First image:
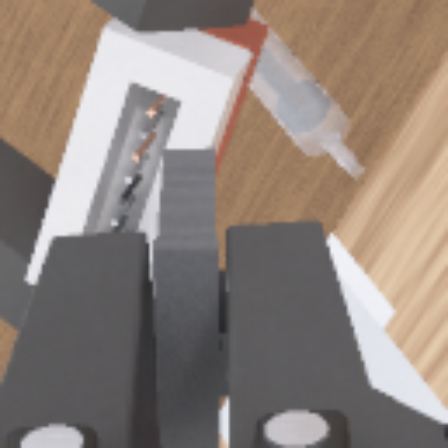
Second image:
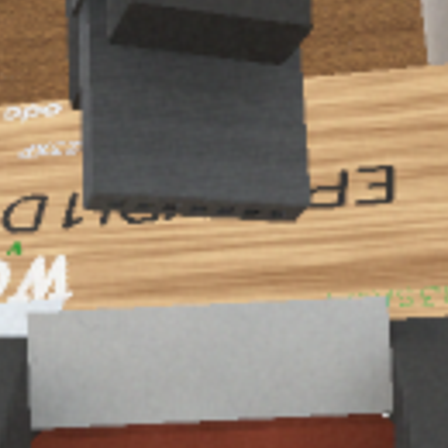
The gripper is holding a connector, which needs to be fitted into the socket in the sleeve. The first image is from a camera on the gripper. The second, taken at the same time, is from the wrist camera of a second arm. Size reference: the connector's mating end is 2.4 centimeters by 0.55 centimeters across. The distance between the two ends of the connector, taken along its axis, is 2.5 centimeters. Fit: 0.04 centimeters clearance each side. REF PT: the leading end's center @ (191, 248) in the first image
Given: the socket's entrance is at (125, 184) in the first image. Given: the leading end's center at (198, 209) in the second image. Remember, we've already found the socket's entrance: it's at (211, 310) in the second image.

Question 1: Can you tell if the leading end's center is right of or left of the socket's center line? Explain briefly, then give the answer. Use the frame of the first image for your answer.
Leading end at (191, 248), socket at (125, 184)
Gap along the axis ≈ 11.9 mm
Pushed straight in, it lands at (214, 208)
Its miss has a component of 88.8 px right
Scale that way ≈ 8.32 px/mm
Offset = 88.8 / 8.32 = 10.7 mm
Answer: right

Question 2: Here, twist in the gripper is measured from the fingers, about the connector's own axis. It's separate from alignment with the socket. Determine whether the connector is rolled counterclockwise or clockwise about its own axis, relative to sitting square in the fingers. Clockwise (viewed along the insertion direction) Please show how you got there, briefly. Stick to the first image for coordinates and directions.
Across its leading end, its midline runs from (166, 248) to (216, 248)
Square in the fingers, that would run from (166, 249) to (216, 246)
So it's rolled about 3° clockwise
Answer: clockwise

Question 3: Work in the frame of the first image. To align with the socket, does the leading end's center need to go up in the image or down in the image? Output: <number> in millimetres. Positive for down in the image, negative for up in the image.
-2.2

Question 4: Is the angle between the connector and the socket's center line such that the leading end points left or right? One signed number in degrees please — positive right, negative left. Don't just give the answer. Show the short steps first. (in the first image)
Leading end at (191, 248)
20 mm back along its center line: (188, 340)
If it were straight, that would be at (145, 328)
The difference has a component of 42.5 px right
At about 9.98 px/mm, that's 42.5 / 9.98 = 4.3 mm
Its rear end leans asin(4.3 / 20) = 12° that way, so its leading end points left
Answer: -12

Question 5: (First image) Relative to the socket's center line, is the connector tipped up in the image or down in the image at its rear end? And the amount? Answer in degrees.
down, 3 deg

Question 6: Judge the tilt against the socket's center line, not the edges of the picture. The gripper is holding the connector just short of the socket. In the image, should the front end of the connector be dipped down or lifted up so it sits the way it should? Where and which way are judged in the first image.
down

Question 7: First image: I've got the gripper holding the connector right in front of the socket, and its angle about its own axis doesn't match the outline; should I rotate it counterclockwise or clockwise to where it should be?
Rotate it 19° clockwise.

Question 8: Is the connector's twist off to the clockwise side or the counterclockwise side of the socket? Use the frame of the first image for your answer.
counterclockwise
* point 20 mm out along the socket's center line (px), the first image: (74, 251)
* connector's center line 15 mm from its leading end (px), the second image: (192, 81)
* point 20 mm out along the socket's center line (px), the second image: (202, 113)
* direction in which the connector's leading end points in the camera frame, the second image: [0.06, 0.96, -0.27]
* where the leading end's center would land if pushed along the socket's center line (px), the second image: (203, 318)

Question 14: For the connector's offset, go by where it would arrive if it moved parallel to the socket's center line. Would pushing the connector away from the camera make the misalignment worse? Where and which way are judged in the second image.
Yes

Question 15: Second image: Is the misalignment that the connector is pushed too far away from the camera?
Yes
